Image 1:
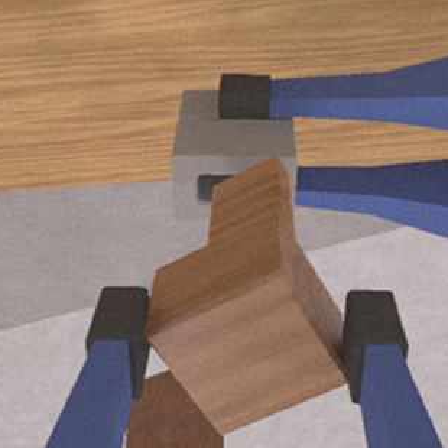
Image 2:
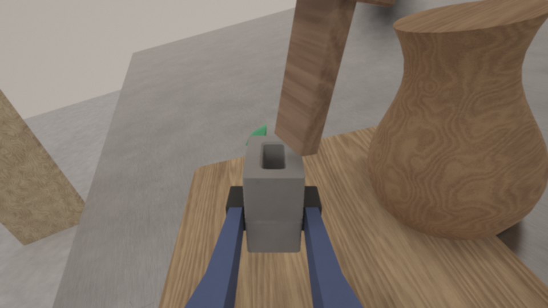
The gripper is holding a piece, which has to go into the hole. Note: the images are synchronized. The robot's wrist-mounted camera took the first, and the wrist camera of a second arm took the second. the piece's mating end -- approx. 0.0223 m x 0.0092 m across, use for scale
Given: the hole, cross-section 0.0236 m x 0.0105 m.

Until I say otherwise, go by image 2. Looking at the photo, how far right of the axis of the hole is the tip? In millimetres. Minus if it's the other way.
9
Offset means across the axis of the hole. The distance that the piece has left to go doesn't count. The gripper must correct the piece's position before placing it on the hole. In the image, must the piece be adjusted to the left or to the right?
To the left
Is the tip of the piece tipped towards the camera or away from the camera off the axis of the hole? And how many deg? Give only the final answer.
Towards, 1 degree
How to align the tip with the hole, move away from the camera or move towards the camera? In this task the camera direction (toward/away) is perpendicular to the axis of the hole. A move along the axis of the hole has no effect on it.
Away
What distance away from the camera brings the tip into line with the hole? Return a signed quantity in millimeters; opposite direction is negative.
5
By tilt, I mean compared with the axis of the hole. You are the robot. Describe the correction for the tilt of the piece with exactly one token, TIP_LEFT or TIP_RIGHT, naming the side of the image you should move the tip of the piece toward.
TIP_RIGHT
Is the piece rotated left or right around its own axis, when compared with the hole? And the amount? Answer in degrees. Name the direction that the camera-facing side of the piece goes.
Right, 30 degrees
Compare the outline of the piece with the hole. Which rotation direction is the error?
Counterclockwise
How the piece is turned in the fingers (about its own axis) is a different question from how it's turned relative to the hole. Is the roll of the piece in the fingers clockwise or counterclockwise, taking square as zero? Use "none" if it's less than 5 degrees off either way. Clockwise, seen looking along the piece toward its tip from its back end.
Counterclockwise
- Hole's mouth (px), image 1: (234, 190)
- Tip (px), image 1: (251, 183)
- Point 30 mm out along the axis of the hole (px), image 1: (231, 251)
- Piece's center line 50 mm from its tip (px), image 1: (250, 276)
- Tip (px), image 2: (294, 142)
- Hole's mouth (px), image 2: (273, 154)
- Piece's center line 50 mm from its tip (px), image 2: (321, 14)
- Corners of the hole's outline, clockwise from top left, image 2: (263, 142), (284, 142), (286, 167), (261, 167)
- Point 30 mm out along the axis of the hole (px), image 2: (273, 90)
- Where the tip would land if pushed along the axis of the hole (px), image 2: (294, 160)
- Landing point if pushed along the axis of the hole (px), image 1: (251, 166)
